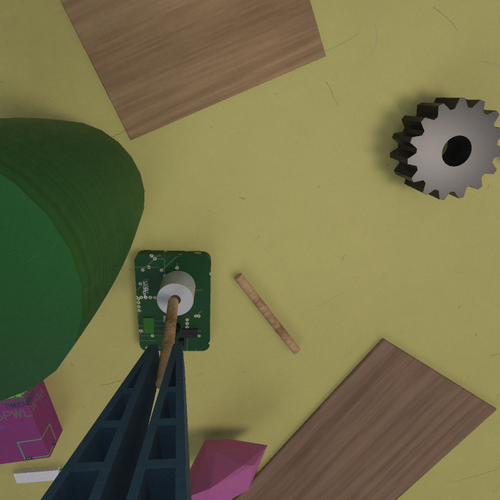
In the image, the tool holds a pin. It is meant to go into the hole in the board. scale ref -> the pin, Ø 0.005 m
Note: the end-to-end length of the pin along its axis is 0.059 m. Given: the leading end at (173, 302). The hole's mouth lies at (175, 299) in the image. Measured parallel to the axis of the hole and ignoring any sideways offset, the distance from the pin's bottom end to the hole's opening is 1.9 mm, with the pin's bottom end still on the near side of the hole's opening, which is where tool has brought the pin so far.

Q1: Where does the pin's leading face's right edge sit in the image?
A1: (178, 302)

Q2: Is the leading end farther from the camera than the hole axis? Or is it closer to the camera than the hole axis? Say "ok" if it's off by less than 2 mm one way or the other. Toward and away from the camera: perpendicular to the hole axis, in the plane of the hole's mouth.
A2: ok

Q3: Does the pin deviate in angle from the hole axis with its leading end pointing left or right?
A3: left

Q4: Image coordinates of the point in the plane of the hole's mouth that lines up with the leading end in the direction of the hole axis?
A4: (173, 300)

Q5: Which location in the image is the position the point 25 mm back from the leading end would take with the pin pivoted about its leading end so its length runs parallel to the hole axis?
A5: (166, 331)

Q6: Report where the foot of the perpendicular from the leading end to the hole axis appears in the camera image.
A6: (174, 301)

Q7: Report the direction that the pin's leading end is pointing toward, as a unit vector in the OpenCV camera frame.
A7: [-0.12, -0.35, 0.93]

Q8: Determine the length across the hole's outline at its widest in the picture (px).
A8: 11

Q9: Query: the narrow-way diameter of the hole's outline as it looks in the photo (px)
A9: 10

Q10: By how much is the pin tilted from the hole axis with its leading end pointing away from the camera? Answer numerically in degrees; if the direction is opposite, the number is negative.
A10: 2

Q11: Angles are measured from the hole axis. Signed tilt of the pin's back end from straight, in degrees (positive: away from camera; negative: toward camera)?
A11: -2°
